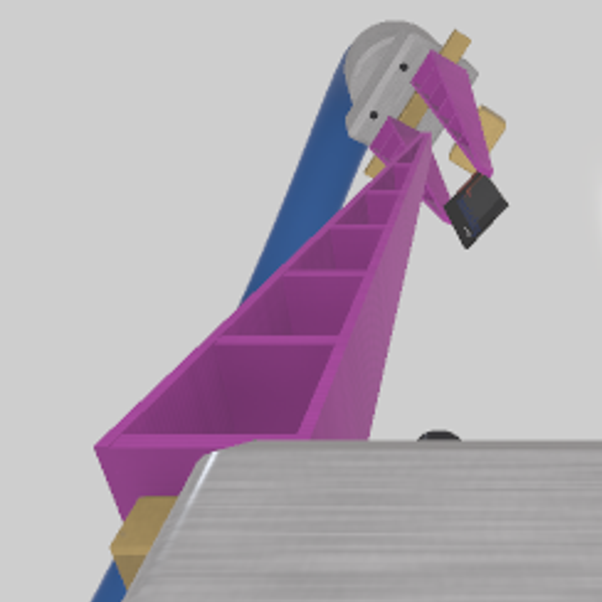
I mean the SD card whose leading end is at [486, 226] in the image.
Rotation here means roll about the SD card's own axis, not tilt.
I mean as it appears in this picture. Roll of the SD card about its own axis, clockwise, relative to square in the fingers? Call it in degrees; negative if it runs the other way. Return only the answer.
10
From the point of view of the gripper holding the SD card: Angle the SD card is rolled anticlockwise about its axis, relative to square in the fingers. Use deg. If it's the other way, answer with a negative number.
10
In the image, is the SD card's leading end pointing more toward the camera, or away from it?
toward
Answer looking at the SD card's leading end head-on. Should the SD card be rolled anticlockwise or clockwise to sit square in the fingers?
anticlockwise
